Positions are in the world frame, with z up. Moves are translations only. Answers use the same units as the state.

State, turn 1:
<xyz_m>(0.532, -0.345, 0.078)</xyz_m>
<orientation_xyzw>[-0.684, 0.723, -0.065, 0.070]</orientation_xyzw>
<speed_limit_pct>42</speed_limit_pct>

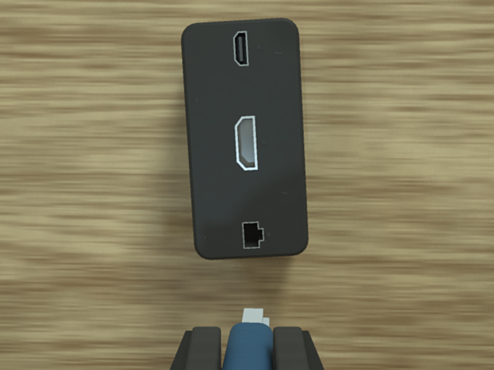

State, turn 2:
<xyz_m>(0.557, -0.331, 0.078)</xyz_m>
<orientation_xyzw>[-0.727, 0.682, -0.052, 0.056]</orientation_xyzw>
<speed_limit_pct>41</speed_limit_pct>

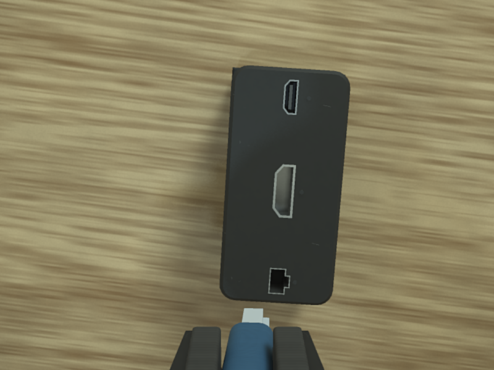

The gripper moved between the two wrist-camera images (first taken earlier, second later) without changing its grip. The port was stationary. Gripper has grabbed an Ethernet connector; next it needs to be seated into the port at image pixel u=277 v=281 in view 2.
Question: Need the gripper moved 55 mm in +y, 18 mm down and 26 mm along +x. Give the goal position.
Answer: (0.583, -0.276, 0.060)
